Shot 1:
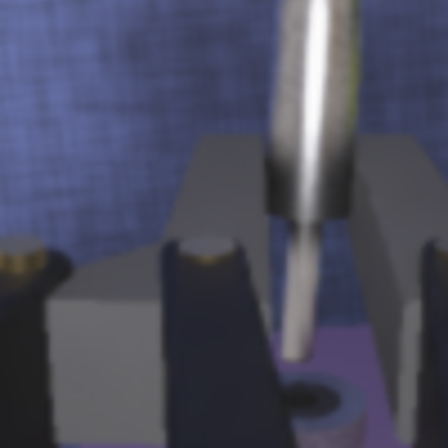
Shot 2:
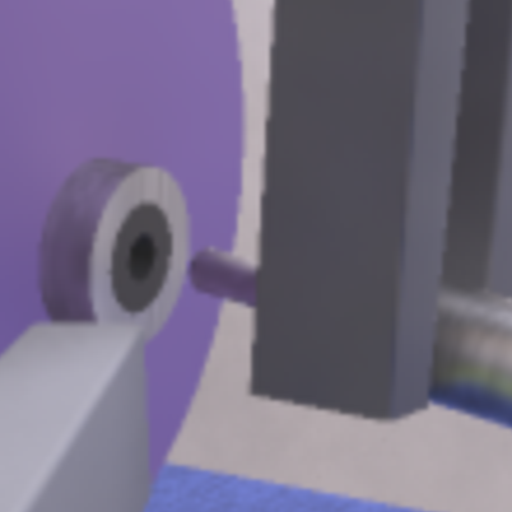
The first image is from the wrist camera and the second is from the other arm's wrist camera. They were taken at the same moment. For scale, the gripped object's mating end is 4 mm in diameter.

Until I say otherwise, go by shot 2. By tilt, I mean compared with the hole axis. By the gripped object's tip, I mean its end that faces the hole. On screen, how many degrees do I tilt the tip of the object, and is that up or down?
6°, down

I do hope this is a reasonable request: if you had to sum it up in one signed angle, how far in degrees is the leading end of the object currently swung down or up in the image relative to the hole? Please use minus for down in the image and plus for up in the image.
+6°

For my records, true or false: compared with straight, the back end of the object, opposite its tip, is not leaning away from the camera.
True
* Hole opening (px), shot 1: (300, 400)
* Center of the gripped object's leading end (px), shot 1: (296, 359)
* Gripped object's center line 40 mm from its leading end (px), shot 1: (318, 19)
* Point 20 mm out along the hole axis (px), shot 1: (303, 244)
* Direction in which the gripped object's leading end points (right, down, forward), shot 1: [-0.05, 0.99, 0.16]
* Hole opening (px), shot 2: (141, 257)
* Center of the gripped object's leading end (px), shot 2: (198, 267)
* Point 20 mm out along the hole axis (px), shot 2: (345, 293)
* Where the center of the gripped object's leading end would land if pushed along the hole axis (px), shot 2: (144, 257)
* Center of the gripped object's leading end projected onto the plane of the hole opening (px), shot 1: (295, 400)

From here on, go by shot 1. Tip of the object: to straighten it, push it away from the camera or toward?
Away
